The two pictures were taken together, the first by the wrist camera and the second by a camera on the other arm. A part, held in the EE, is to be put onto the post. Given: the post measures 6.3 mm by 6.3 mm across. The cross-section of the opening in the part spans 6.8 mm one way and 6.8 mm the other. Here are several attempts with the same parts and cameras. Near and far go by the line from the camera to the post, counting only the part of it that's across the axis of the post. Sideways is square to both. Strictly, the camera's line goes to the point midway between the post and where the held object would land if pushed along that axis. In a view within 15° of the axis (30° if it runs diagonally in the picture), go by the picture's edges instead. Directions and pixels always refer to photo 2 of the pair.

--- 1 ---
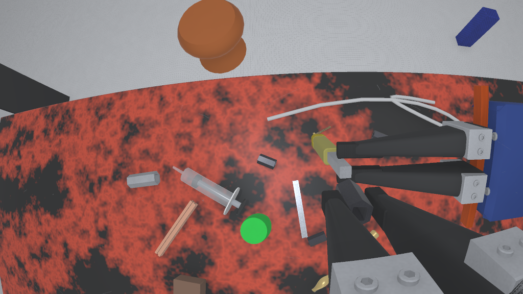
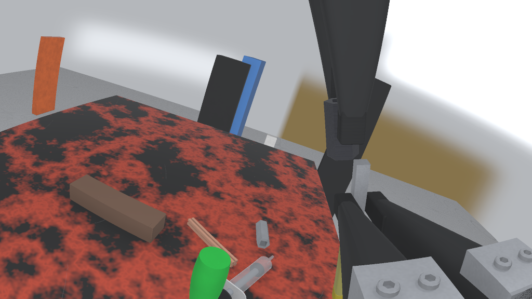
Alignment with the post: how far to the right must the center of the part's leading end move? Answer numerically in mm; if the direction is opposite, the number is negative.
9

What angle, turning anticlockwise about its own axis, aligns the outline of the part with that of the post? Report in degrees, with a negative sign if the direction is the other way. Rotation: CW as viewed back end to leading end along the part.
8

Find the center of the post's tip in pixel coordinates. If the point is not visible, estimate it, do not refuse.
(362,162)

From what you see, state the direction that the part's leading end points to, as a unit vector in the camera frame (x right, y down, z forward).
[0.12, 0.93, 0.35]

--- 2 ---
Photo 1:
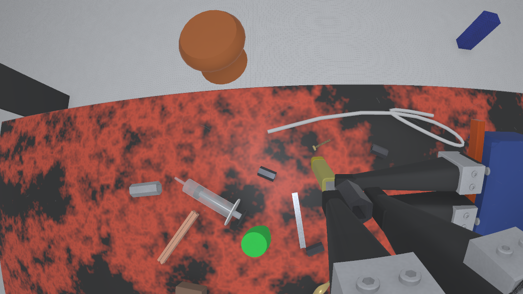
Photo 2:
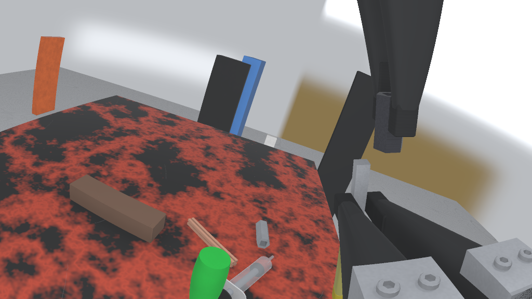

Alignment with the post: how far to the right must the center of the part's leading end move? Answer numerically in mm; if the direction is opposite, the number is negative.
-11

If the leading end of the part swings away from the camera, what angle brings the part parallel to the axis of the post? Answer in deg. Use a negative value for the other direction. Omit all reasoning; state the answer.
0

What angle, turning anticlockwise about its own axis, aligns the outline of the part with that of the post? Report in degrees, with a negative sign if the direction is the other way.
-1

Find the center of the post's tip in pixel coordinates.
(362,162)

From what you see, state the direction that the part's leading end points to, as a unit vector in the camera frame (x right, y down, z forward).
[0.05, 0.93, 0.36]

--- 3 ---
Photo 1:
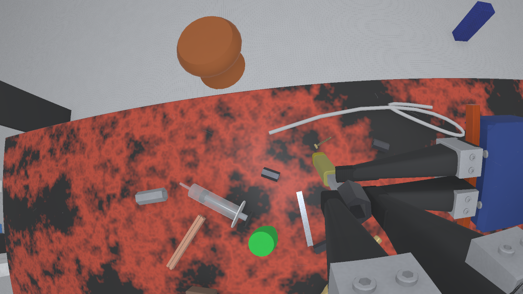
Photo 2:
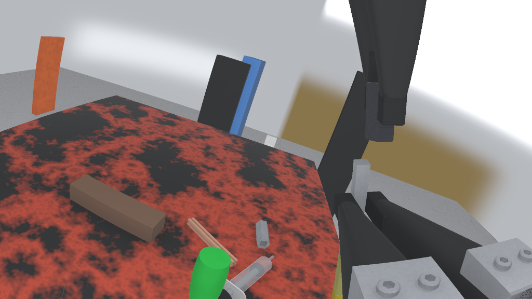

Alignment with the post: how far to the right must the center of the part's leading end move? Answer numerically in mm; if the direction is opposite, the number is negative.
-7

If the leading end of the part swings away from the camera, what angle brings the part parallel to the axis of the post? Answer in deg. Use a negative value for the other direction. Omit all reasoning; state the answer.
5

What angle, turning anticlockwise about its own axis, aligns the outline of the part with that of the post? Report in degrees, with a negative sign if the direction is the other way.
-6

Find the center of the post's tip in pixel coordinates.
(362,162)

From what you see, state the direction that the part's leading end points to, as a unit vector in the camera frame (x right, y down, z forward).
[0.04, 0.96, 0.27]

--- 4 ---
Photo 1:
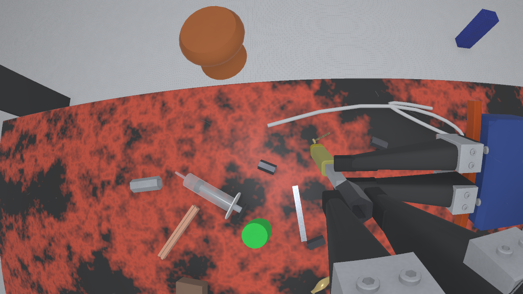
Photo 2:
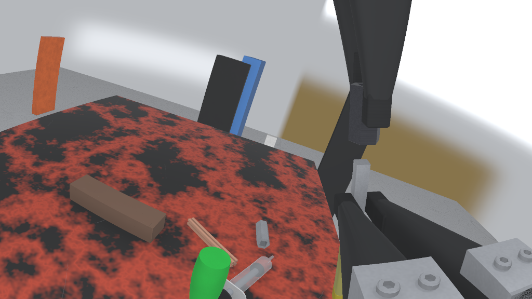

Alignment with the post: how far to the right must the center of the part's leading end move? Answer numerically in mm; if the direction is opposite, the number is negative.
0

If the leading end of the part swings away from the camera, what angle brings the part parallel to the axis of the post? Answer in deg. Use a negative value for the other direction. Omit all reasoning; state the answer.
0

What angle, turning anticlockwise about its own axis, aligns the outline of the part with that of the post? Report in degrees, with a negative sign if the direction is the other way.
0

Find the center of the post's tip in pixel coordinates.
(362,162)

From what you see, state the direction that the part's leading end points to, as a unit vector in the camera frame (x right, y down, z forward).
[0.04, 0.93, 0.36]

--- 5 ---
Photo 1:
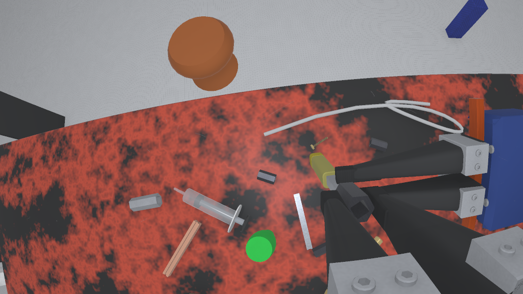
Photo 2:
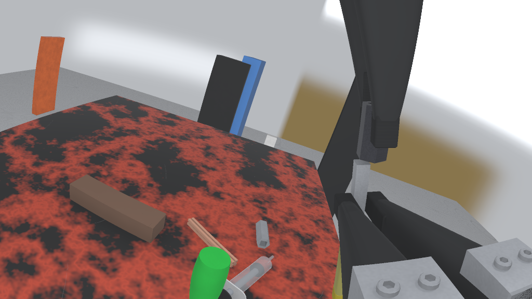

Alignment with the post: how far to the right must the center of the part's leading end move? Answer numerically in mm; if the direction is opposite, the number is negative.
-4

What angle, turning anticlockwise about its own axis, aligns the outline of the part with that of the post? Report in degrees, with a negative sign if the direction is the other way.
-27

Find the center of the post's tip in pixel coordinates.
(362,162)

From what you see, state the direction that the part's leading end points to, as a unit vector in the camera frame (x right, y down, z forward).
[-0.02, 0.93, 0.37]

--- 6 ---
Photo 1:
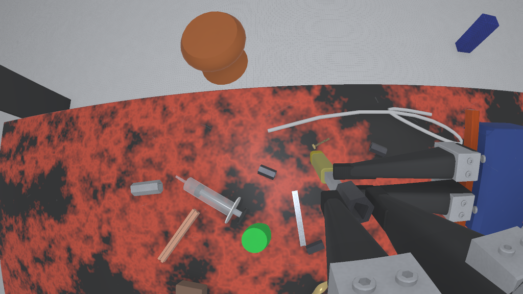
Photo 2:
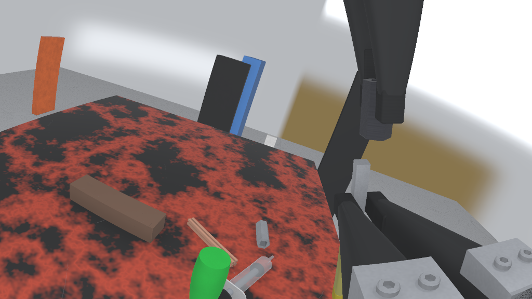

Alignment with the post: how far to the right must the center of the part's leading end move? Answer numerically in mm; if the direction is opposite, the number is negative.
-5

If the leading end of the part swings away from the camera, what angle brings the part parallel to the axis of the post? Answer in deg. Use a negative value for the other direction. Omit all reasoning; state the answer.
0

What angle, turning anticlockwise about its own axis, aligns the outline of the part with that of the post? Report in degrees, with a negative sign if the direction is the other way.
20

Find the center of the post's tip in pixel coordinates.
(362,162)

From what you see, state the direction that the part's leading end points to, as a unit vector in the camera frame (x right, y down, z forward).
[0.03, 0.93, 0.37]
